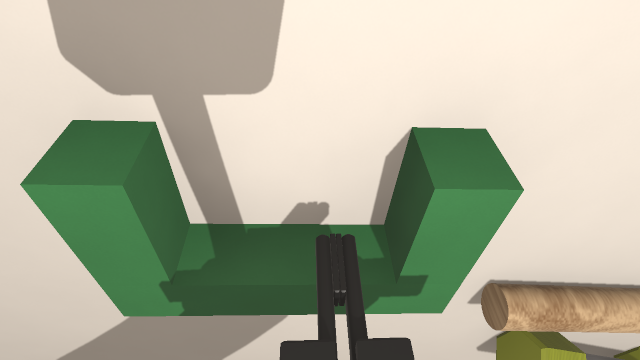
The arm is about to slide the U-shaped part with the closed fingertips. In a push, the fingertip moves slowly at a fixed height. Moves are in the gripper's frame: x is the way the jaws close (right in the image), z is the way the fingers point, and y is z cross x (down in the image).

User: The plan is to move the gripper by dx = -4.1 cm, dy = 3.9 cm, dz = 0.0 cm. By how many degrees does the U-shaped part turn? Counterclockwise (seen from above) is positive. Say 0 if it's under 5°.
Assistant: 0
